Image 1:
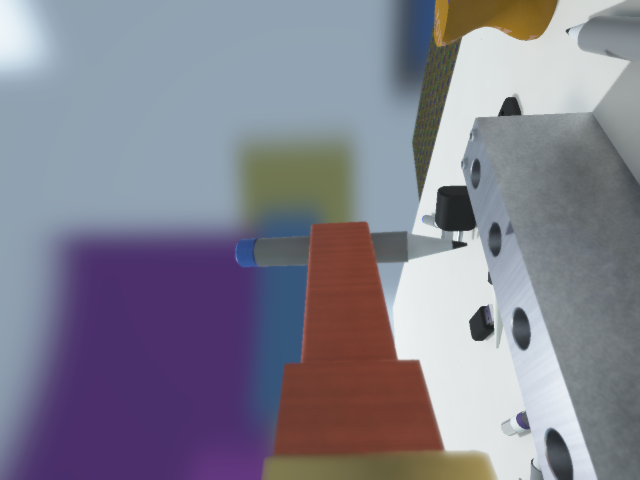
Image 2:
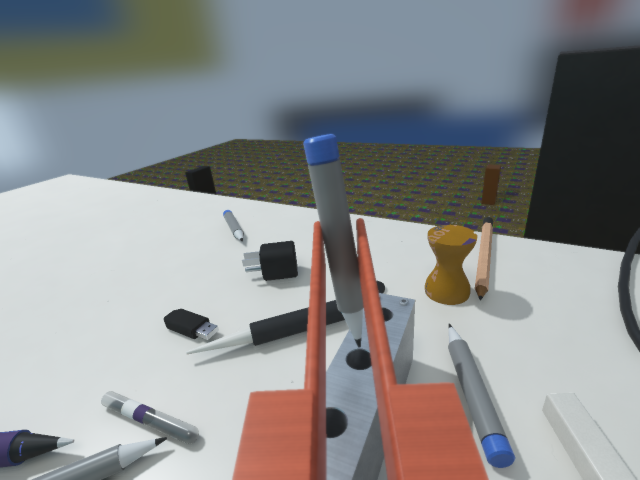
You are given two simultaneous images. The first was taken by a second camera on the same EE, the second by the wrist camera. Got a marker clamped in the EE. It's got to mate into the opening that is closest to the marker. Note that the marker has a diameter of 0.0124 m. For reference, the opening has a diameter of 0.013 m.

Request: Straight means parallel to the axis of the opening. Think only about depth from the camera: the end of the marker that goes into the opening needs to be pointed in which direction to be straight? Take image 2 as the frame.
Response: Away from the camera

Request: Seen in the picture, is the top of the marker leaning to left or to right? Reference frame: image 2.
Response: left

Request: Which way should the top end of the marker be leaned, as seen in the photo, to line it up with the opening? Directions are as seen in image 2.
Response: Right

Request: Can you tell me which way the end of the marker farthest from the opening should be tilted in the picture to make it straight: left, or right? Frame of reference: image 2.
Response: Right

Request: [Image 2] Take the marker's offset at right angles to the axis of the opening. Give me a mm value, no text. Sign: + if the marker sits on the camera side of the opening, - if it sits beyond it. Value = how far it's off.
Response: 3.3
